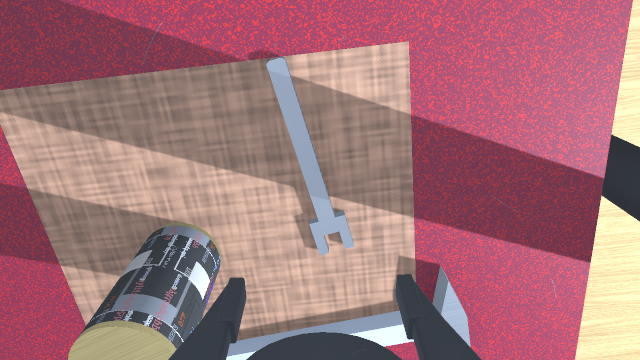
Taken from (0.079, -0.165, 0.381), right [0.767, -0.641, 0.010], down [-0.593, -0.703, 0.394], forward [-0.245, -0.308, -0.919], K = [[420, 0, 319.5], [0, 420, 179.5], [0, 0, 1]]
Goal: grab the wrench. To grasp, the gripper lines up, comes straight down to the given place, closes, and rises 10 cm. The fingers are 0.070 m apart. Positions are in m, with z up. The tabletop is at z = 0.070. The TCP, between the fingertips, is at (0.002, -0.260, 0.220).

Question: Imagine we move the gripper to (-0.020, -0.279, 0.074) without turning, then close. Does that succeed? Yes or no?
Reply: Yes

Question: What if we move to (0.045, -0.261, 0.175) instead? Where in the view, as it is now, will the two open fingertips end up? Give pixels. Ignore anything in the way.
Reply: (317, 194) and (446, 191)

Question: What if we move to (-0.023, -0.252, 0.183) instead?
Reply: (212, 261) and (338, 258)
